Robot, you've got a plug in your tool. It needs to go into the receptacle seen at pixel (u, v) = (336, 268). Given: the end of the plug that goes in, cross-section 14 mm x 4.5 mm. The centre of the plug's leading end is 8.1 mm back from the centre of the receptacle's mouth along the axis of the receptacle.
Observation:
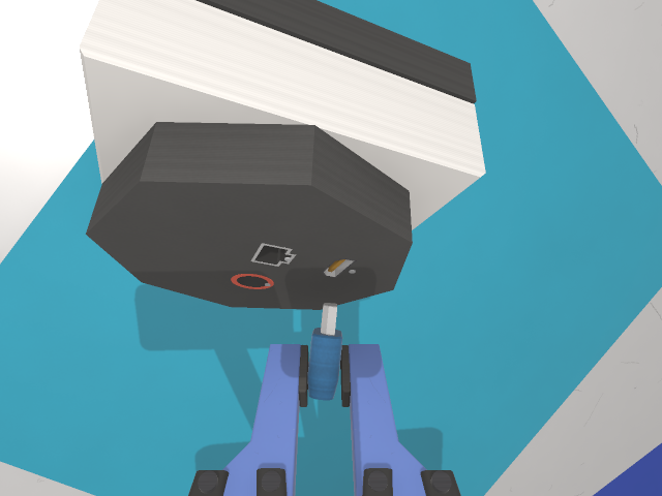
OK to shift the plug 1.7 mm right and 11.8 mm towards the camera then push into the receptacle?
No. Tilt the plug's tail end 4° right and 22° towards the camera, pivoting on its tip. Roll it 21° clockwise, as seen from its tail end. Then make that move, and guide it straight in.
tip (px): (330, 304)
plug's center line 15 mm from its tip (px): (325, 350)
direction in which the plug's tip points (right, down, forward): [0.10, -0.99, 0.07]
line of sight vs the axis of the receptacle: 67°
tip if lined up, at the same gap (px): (336, 292)
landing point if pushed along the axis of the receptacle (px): (331, 281)
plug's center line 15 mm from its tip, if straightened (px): (328, 350)
